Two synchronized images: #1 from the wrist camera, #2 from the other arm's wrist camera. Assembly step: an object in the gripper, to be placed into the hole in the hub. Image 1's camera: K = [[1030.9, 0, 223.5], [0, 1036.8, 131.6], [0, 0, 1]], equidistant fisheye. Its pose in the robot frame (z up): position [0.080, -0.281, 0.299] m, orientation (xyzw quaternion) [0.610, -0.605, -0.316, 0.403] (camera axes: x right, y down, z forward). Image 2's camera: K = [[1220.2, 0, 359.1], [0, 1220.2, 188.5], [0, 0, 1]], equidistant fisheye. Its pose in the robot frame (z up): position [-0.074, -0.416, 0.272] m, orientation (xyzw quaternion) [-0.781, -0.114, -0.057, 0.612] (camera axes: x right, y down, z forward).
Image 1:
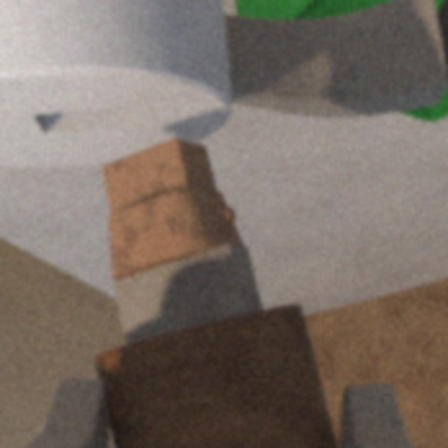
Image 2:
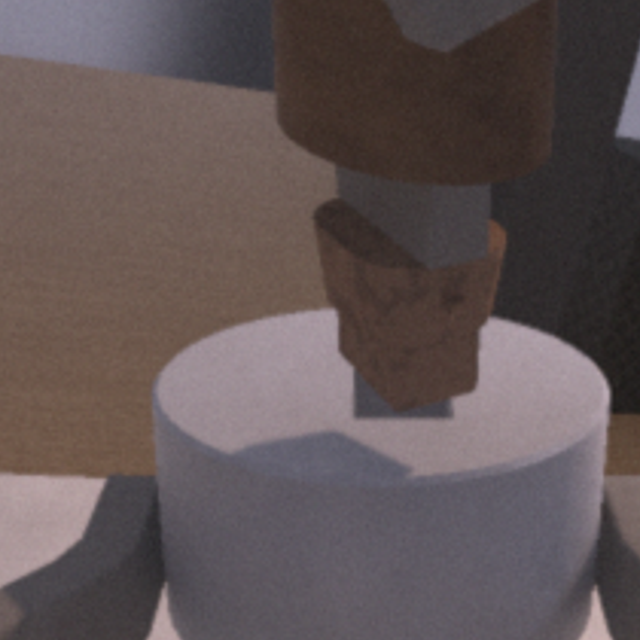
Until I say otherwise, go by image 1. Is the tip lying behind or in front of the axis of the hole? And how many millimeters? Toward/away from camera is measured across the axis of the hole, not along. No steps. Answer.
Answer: 1.1 mm in front
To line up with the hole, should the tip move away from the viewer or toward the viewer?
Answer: away
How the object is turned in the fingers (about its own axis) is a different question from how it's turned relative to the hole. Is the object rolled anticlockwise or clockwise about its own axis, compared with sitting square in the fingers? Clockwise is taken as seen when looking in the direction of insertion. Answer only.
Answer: anticlockwise
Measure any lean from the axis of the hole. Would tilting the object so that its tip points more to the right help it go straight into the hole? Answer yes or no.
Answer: yes
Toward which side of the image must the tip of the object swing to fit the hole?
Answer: Right
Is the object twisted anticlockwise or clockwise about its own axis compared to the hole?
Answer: anticlockwise
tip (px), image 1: (153, 154)
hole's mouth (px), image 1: (87, 120)
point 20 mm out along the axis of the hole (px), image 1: (94, 239)
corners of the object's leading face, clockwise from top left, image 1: (103, 164), (175, 137), (203, 144), (133, 170)
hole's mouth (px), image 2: (401, 392)
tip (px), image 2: (405, 373)
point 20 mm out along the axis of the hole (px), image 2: (402, 236)
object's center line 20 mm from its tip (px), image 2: (408, 211)
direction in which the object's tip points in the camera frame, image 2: [0.00, 0.93, 0.38]
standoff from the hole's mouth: 6.7 mm
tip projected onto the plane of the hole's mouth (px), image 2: (405, 427)
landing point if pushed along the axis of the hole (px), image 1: (150, 115)
